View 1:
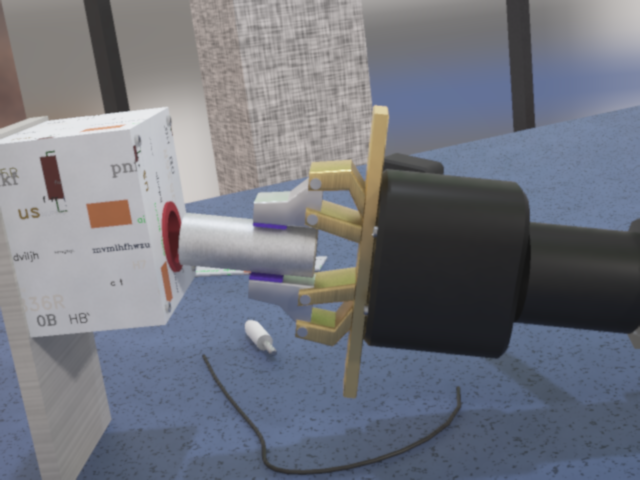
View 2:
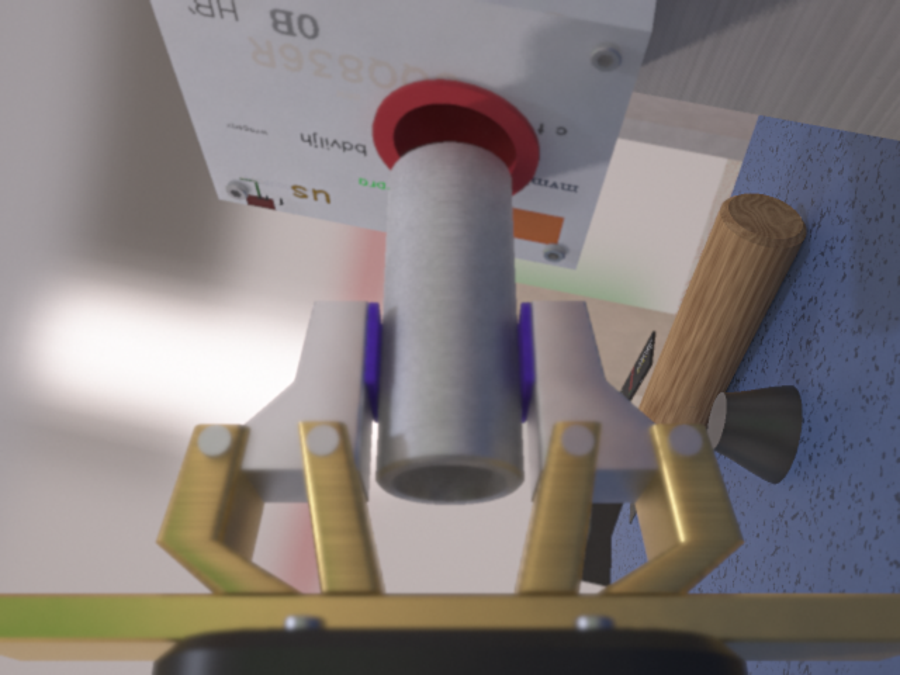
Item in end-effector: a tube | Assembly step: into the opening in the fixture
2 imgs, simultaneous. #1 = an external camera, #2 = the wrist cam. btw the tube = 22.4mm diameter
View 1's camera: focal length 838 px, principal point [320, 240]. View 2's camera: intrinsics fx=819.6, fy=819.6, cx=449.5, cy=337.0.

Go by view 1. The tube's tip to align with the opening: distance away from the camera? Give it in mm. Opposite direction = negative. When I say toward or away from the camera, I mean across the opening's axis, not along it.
+3.8
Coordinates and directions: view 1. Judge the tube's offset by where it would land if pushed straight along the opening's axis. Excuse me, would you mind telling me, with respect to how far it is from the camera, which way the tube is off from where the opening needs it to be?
Too near the camera
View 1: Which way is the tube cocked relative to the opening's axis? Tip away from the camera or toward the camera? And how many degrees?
4° toward
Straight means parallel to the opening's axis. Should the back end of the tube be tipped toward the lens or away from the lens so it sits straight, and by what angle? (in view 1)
Toward the lens, 4°
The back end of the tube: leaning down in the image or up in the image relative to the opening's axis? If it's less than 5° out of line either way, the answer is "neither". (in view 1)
Down
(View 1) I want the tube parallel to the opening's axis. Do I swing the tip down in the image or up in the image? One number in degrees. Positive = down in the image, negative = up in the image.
+11
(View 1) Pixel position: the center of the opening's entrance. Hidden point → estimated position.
[175, 236]
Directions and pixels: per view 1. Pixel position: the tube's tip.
[184, 238]
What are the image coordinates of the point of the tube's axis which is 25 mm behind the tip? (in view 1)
[242, 244]
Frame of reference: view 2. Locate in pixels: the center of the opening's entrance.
[454, 149]
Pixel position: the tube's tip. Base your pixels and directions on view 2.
[450, 184]
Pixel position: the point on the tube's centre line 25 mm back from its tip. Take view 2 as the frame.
[450, 302]
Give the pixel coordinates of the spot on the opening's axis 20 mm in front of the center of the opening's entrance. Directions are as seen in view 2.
[430, 238]
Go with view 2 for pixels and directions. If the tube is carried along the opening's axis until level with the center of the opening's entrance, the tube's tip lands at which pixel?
[455, 164]
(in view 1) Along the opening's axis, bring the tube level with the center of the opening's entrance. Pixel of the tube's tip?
[173, 239]
